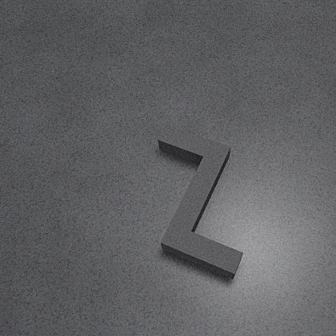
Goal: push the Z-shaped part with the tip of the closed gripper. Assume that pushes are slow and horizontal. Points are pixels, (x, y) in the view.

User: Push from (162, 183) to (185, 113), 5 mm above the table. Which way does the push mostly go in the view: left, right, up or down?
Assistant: up

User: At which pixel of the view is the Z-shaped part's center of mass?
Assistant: (197, 196)

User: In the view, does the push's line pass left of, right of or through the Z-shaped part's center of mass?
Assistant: Left of it

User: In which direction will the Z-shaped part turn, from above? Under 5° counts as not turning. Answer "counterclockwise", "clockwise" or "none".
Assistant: clockwise
